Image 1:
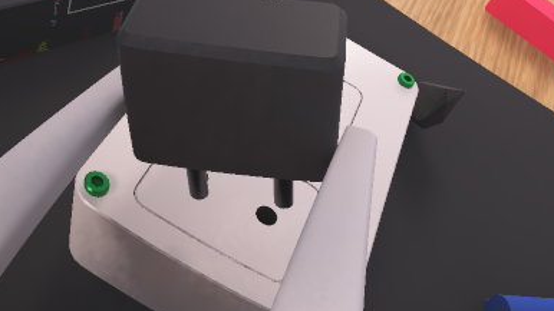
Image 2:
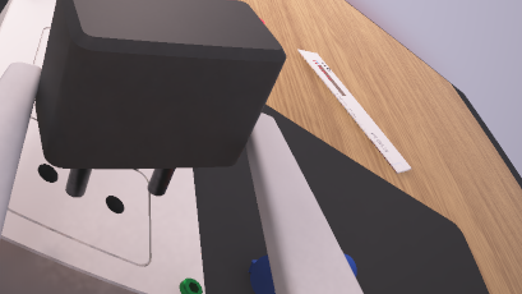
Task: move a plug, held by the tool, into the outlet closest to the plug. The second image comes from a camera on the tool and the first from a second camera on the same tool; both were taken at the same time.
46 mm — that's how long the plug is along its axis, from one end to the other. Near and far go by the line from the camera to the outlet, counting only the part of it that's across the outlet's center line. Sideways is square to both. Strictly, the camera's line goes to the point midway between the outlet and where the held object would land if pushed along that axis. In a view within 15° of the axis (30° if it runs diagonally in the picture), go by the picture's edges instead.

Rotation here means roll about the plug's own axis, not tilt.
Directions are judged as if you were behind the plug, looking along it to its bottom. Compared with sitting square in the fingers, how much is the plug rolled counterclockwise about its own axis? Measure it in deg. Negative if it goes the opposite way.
16
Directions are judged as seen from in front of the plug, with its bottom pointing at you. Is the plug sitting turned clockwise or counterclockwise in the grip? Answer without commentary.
Clockwise
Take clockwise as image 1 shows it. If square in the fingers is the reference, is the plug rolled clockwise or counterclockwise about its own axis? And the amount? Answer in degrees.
Counterclockwise, 16°
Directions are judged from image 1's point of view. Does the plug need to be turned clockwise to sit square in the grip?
Yes
